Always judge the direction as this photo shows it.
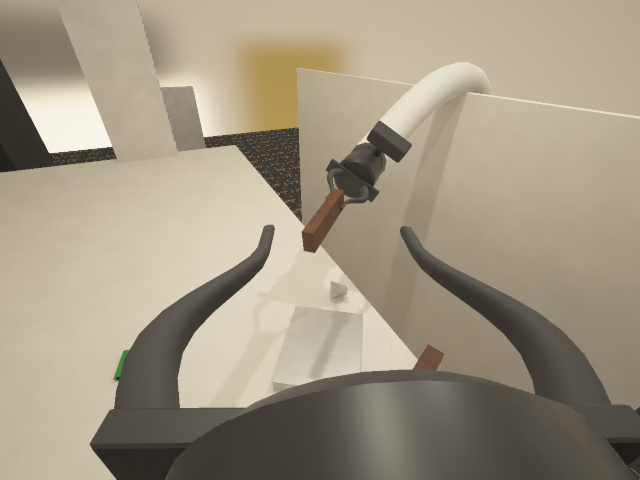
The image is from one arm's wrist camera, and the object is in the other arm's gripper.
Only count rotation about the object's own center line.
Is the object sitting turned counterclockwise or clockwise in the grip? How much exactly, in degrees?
counterclockwise, 31 degrees
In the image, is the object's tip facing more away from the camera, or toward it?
toward
